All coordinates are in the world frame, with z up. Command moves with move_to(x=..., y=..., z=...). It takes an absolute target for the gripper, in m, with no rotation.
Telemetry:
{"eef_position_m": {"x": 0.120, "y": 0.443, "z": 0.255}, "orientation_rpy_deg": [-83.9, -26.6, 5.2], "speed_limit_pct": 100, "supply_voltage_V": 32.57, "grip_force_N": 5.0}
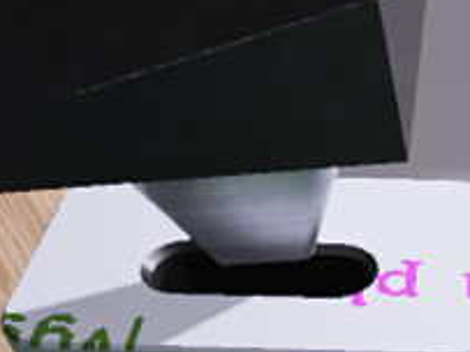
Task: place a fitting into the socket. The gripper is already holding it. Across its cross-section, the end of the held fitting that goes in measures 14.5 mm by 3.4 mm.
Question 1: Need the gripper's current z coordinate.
0.255 m
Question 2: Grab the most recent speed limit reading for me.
100%
